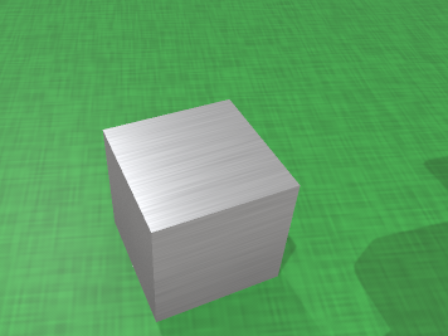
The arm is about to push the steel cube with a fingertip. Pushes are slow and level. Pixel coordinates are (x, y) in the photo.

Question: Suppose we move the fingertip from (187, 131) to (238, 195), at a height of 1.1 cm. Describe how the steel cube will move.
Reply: It slides, and turns clockwise by about 40° (seen from above).
